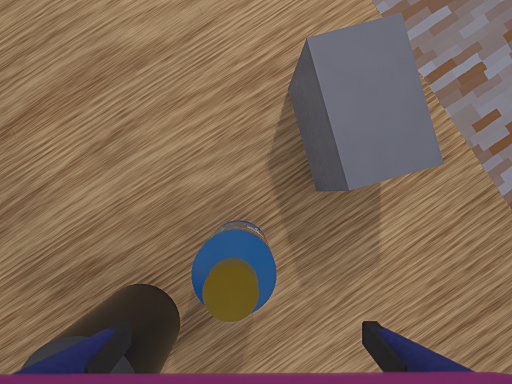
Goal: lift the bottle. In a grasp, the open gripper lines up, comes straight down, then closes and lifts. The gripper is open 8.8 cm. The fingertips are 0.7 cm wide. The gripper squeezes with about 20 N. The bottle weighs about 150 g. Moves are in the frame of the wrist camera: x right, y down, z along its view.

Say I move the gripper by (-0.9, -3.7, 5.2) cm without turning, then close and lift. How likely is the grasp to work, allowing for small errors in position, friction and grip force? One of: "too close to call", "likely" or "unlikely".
unlikely

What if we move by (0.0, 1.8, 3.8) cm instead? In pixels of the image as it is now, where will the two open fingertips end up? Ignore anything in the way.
(162, 334) and (335, 334)
